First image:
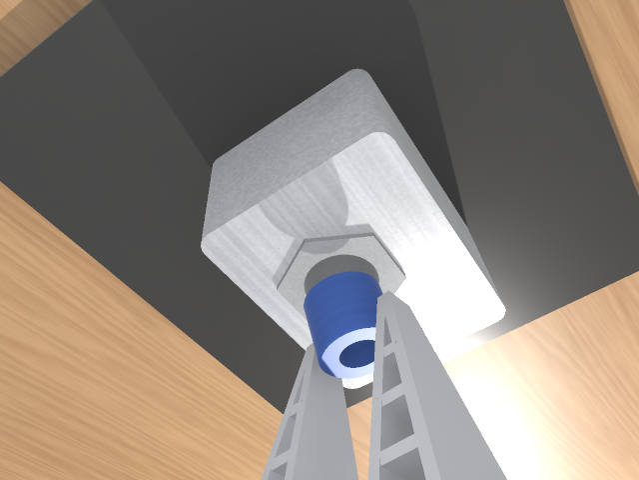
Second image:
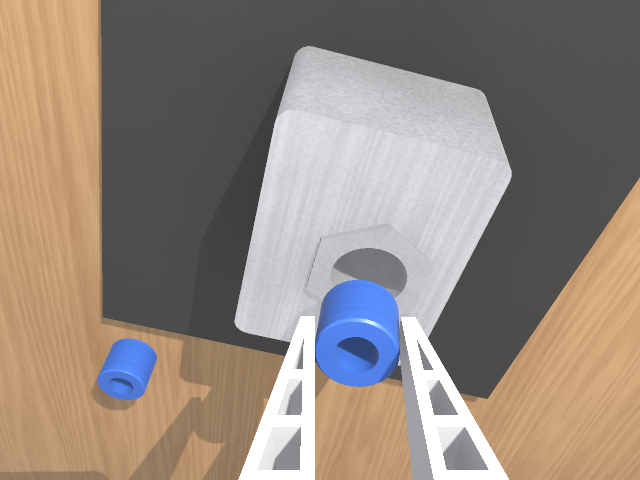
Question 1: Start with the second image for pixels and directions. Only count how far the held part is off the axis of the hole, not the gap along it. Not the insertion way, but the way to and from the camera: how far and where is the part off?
3 mm too far from the camera
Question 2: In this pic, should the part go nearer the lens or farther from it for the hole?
Nearer
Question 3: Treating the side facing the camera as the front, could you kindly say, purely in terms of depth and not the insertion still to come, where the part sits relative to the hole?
Behind it
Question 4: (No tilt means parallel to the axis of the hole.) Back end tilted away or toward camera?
toward
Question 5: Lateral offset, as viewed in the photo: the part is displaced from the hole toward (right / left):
Left
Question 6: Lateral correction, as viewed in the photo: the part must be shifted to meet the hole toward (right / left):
Right
